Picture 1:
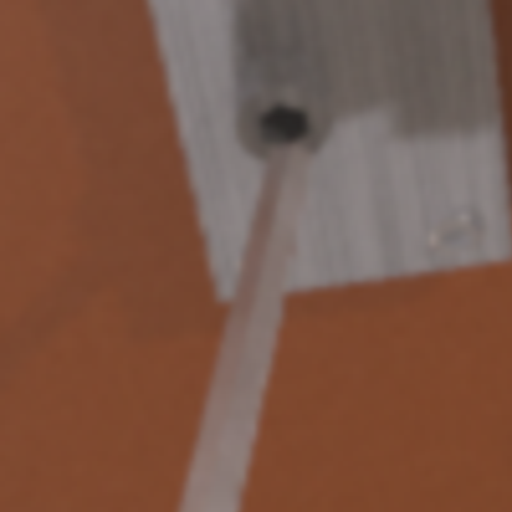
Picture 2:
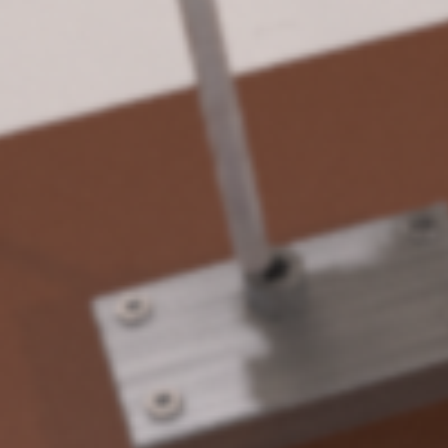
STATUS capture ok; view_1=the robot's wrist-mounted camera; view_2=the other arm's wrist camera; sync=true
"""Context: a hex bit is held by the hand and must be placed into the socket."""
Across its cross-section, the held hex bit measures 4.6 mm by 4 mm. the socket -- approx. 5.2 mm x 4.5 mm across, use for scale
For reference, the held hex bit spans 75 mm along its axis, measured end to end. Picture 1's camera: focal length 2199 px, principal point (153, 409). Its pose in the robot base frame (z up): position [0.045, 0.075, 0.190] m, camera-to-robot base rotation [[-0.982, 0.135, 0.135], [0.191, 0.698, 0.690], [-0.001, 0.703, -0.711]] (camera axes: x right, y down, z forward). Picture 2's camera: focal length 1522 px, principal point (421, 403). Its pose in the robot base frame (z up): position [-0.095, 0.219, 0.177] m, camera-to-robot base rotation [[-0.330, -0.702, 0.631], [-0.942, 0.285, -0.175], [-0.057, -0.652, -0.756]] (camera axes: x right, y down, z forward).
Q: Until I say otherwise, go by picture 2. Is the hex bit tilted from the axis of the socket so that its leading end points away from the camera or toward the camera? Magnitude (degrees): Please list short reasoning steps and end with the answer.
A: If it were straight, the hex bit would be seen about 47° from end-on
It's seen about 58° from end-on
Its rear end leans 58 - 47 = 11° away from the camera, so its leading end points toward the camera
Answer: Toward, 11°
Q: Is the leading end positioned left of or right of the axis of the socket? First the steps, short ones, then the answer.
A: Leading end at (254, 265), socket at (273, 269)
Gap along the axis ≈ 1.9 mm
Pushed straight in, it lands at (256, 275)
Its miss has a component of 17.6 px left
Scale that way ≈ 7.29 px/mm
Offset = 17.6 / 7.29 = 2.4 mm
Answer: Left
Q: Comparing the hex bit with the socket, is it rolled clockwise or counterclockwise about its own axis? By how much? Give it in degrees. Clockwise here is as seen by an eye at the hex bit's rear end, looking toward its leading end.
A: Can't tell exactly from this view: probably between 20° clockwise and 10° counterclockwise. I'd look again from closer, or from another side.
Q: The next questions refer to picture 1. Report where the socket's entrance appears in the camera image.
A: (283, 125)
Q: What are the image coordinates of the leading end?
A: (291, 159)
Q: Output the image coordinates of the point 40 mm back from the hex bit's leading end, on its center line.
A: (214, 486)
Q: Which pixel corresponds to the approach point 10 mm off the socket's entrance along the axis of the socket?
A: (287, 196)
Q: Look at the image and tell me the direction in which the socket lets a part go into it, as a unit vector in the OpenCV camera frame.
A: [0.00, -0.70, 0.71]
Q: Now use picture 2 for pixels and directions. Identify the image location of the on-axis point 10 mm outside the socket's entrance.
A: (263, 214)
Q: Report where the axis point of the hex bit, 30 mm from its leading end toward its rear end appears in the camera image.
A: (210, 64)
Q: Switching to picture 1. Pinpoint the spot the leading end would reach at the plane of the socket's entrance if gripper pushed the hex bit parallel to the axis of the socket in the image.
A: (290, 147)
